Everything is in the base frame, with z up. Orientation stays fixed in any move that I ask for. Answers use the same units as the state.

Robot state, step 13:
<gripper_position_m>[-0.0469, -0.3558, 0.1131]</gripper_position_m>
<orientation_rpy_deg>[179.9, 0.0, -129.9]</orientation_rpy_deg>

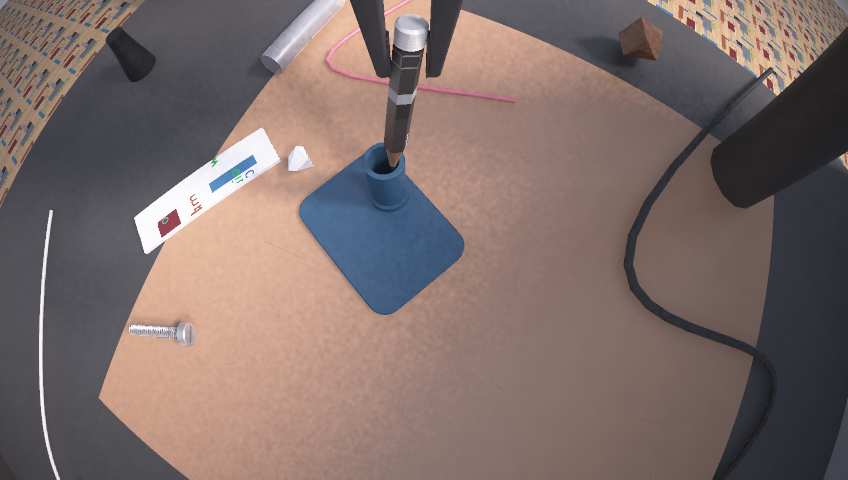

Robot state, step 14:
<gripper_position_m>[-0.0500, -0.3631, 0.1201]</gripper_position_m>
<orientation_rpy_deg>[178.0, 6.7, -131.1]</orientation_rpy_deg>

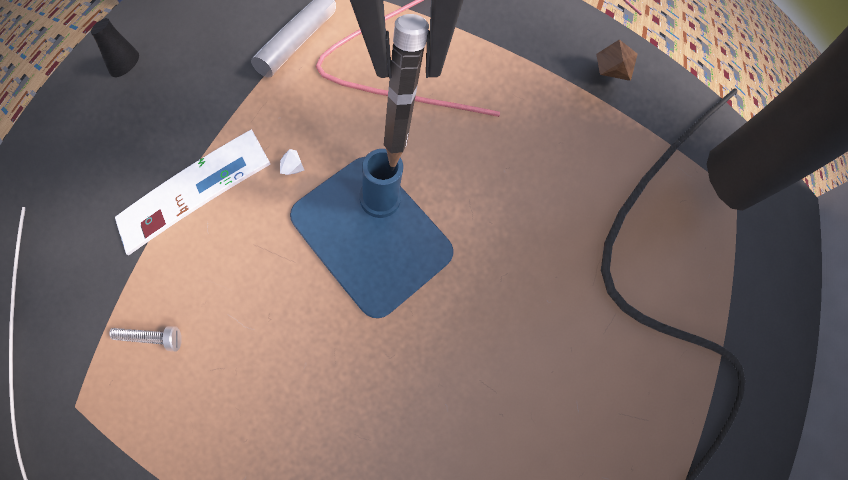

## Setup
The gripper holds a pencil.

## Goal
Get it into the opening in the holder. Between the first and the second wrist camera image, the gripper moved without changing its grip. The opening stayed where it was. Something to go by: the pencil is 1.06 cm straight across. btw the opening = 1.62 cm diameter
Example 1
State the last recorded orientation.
[178.0, 6.7, -131.1]
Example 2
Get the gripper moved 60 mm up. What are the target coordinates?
[-0.0500, -0.3631, 0.1801]
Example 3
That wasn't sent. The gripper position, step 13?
[-0.0469, -0.3558, 0.1131]
